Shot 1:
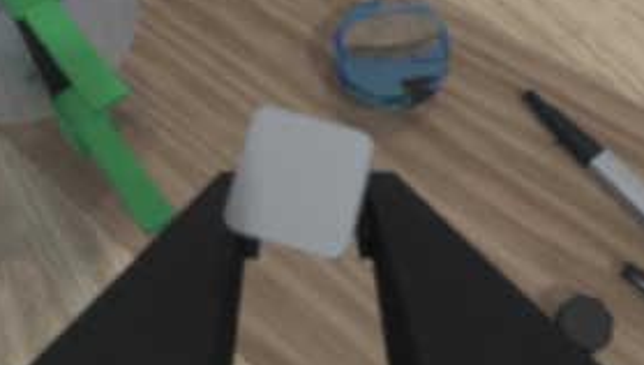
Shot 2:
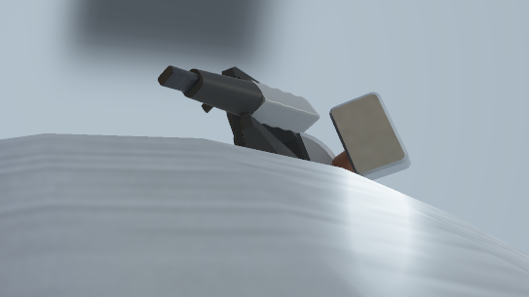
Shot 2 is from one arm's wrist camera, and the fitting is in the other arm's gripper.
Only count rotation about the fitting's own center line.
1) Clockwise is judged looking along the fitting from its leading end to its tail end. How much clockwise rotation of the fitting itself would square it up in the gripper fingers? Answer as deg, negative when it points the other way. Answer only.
16.0
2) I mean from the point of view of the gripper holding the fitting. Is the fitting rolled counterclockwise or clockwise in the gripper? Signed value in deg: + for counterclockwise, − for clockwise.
-16.0
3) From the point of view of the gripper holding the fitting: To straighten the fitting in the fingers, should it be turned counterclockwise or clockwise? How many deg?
16.0° counterclockwise
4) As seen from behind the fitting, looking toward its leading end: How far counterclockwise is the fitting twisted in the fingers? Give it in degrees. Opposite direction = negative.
-16.0
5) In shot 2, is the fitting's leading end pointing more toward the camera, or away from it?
toward
